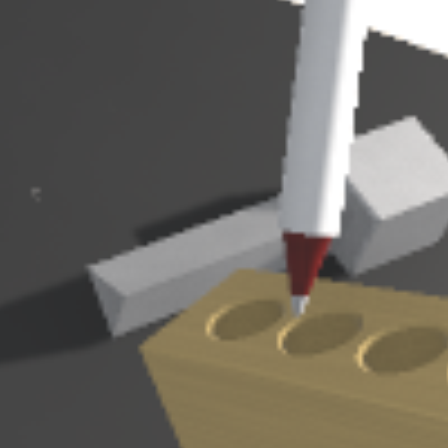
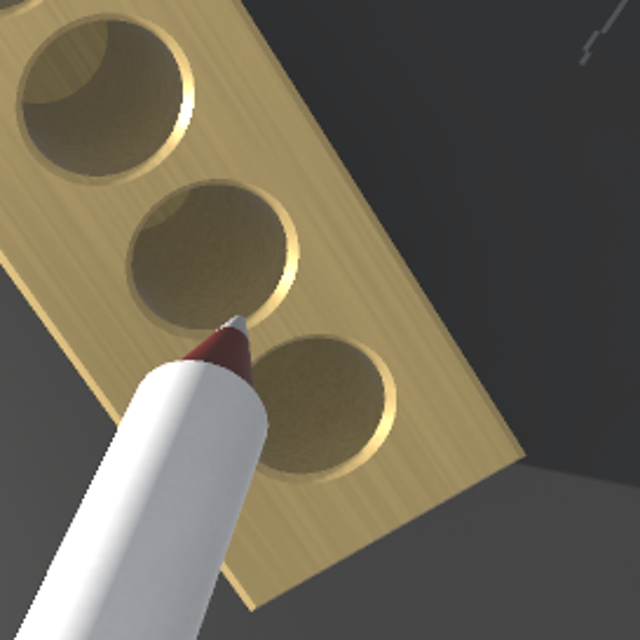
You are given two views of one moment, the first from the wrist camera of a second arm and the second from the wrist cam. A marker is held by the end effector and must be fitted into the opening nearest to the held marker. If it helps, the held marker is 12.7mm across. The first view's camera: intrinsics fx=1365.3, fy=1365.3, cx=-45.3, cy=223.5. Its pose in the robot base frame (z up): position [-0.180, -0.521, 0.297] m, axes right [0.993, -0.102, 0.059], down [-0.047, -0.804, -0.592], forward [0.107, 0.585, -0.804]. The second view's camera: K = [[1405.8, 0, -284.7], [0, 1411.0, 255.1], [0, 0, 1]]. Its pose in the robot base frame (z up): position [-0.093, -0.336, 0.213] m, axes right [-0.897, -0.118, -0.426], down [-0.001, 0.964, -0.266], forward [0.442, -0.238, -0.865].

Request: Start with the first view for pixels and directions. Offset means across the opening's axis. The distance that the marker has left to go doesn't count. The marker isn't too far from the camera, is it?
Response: Yes, it is.
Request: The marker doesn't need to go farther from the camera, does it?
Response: No, it doesn't.
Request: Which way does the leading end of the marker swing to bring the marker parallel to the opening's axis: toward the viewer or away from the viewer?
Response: Away
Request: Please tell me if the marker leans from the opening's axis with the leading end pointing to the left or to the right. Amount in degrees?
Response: Left, 26°
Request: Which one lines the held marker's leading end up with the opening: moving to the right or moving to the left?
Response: Right
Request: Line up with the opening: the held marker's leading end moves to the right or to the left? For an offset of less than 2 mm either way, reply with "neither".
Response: Right
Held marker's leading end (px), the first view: (296, 316)
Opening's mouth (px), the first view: (319, 330)
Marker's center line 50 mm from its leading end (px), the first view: (326, 83)
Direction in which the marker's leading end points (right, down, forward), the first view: [-0.08, 0.98, 0.17]
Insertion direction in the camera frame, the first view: [0.39, 0.86, 0.33]
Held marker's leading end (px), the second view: (239, 320)
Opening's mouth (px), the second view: (211, 261)
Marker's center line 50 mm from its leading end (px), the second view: (113, 623)
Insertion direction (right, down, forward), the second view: [0.04, -0.32, 0.95]
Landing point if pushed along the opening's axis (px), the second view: (234, 313)
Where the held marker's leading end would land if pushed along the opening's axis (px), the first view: (299, 323)
